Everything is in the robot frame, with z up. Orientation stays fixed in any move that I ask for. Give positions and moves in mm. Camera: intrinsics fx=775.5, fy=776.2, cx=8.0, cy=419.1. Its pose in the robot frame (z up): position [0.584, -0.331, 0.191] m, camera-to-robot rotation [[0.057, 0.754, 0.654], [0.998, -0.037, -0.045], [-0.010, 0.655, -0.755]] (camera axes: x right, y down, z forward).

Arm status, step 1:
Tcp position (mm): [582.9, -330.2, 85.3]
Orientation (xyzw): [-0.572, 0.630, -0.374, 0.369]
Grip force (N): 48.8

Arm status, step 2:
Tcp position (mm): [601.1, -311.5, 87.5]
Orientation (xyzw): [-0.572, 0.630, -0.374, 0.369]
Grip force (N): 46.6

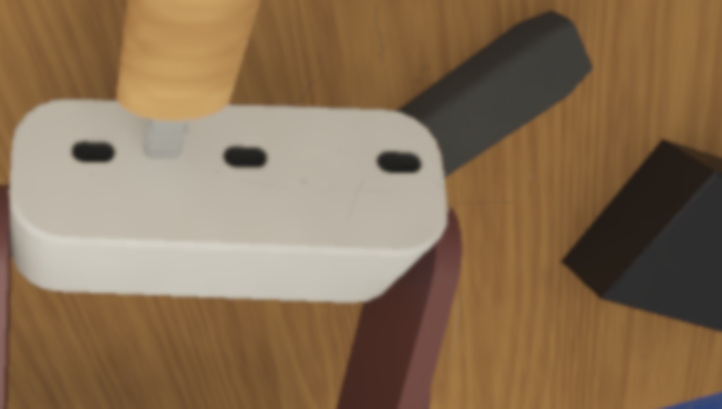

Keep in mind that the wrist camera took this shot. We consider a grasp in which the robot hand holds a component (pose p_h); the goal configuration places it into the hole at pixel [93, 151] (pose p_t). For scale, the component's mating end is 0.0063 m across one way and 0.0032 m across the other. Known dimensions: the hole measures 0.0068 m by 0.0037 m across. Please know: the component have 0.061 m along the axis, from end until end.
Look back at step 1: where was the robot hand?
[582.9, -330.2, 85.3]
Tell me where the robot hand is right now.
[601.1, -311.5, 87.5]
